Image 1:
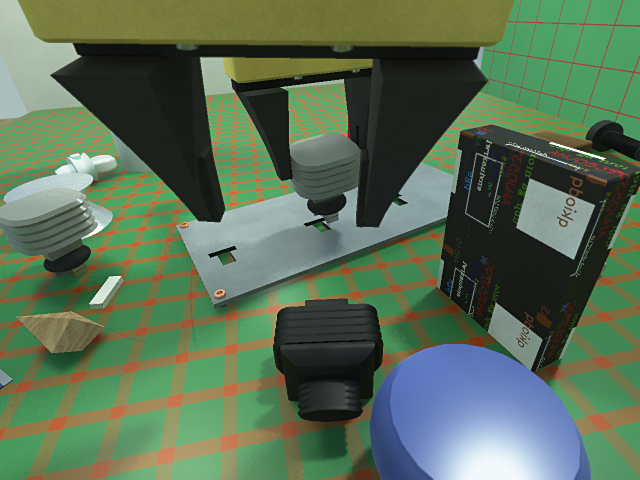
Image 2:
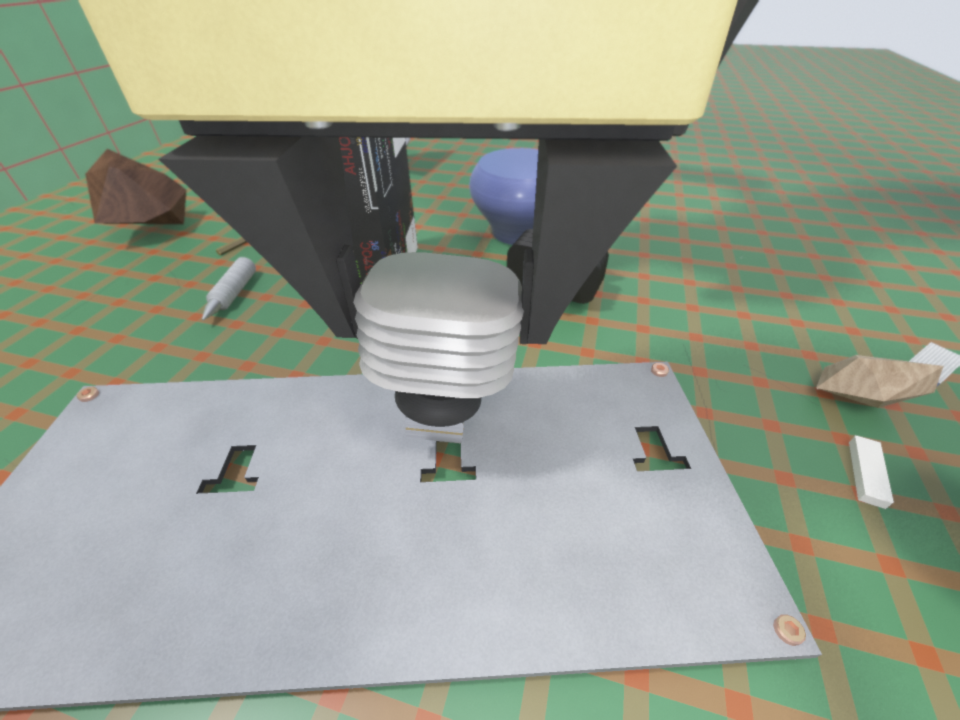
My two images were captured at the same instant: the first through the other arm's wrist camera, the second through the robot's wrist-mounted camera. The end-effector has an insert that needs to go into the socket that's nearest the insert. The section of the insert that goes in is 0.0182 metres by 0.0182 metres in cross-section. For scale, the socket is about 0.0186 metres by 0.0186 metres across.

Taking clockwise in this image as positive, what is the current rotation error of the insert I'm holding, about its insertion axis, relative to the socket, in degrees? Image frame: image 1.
+6°

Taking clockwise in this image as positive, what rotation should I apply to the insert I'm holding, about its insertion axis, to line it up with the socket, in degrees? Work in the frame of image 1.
-6°

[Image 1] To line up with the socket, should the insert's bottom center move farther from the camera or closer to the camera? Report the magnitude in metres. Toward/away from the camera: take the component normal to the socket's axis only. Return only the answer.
0.005 m farther

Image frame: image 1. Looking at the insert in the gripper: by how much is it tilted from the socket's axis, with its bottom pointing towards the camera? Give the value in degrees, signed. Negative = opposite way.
-8

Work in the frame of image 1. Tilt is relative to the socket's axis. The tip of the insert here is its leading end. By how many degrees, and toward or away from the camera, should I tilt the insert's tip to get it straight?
8 degrees, toward the camera.

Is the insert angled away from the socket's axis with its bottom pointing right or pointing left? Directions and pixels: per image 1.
right

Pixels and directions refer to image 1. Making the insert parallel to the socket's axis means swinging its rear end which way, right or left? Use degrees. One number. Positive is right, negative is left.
+2

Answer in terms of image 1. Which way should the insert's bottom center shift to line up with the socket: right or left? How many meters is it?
0.006 m left

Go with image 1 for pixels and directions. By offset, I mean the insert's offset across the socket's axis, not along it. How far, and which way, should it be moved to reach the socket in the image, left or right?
6 mm left
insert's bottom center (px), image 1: (328, 215)
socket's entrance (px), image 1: (320, 225)
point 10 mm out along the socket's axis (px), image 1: (319, 213)
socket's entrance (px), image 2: (448, 457)
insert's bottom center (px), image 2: (437, 422)
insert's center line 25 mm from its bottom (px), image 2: (439, 363)
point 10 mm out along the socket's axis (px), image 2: (446, 439)
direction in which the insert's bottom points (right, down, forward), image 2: [-0.09, 0.80, 0.59]
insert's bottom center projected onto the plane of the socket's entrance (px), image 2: (439, 441)
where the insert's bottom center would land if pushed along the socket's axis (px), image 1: (328, 228)
